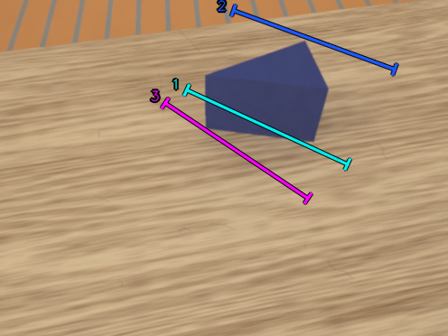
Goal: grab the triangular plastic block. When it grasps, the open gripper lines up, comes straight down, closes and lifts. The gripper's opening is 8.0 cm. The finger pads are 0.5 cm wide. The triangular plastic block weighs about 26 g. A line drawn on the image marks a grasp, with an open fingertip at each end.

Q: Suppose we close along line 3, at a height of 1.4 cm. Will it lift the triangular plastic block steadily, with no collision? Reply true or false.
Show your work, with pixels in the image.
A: Open fingertips: (165, 103) and (307, 198)
Way in: clear.
Between the pads: nothing. They close 0.8 cm to the side of it.
Answer: false
